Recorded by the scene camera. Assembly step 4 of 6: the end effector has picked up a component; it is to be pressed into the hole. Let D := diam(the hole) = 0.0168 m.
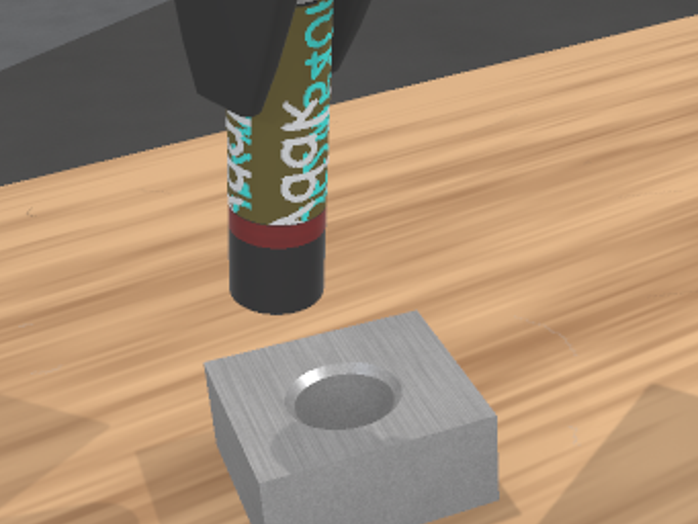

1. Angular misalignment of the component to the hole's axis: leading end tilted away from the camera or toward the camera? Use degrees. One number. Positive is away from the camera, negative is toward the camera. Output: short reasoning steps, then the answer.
Leading end at (276, 289)
30 mm back along its center line: (278, 116)
If it were straight, that would be at (255, 109)
The difference has a component of 7.4 px toward the camera
At about 2.7 px/mm, that's 7.4 / 2.7 = 2.7 mm
Its back end leans asin(2.7 / 30) = 5° that way, so its leading end points away from the camera
Answer: +5
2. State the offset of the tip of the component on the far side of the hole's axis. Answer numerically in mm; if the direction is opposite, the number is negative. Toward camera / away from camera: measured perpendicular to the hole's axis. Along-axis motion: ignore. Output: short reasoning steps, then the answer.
Leading end at (276, 289), hole at (343, 394)
Gap along the axis ≈ 25.2 mm
Pushed straight in, it lands at (292, 421)
Its miss has a component of 20.2 px toward the camera
Scale that way ≈ 3.48 px/mm
Offset = 20.2 / 3.48 = 5.8 mm
Answer: -5.8
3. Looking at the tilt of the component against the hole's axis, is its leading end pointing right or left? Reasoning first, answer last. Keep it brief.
Leading end at (276, 289)
30 mm back along its center line: (278, 116)
If it were straight, that would be at (255, 109)
The difference has a component of 22.6 px right
At about 7.17 px/mm, that's 22.6 / 7.17 = 3.2 mm
Its back end leans asin(3.2 / 30) = 6° that way, so its leading end points left
Answer: left
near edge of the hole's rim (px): (347, 423)
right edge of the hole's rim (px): (393, 388)
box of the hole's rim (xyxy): [293, 367, 393, 424]
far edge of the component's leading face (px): (275, 263)
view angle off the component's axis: 55°
